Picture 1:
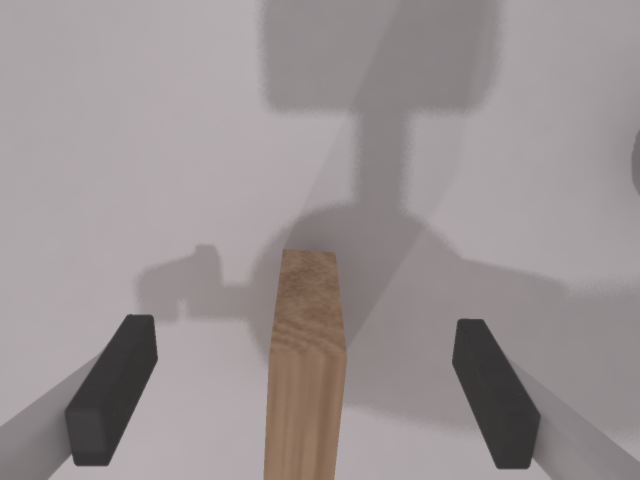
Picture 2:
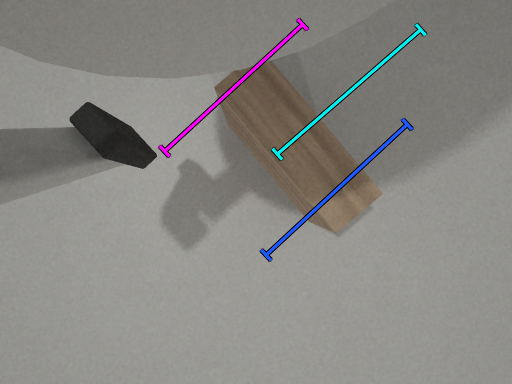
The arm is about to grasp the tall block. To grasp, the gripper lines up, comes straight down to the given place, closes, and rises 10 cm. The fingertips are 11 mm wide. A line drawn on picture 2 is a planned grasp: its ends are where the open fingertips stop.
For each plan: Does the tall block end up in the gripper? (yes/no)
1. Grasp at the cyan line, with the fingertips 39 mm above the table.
no
